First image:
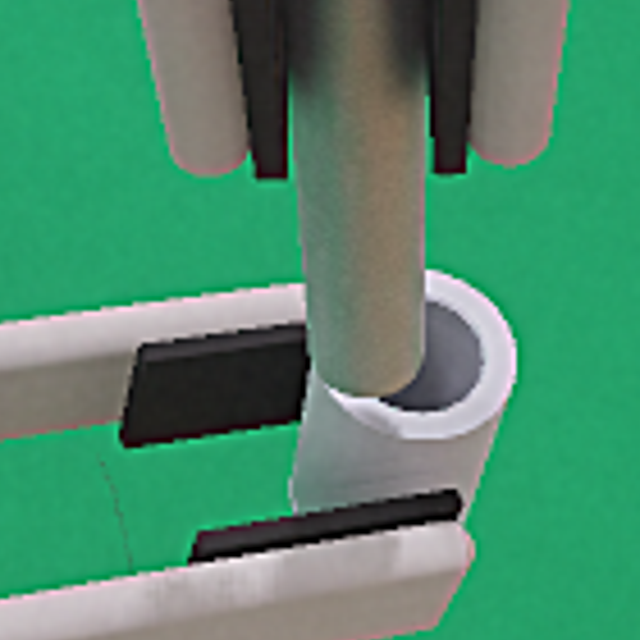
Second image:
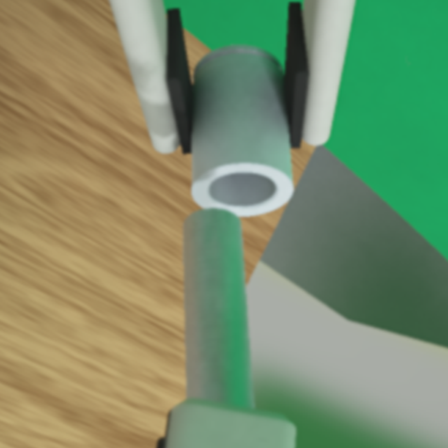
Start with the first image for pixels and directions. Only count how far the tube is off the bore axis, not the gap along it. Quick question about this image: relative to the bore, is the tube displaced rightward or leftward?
It's displaced leftward.
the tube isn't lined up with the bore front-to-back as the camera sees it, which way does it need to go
back, away from the camera
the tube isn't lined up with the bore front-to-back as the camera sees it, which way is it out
forward, toward the camera
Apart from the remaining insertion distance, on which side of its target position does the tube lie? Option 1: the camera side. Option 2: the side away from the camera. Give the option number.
1
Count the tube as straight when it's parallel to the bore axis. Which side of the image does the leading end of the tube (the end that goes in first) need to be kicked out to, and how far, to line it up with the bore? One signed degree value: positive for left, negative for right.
7°
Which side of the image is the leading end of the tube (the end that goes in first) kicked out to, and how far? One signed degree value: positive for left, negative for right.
-7°
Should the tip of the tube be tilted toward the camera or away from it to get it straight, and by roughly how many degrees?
Toward the camera, 2°
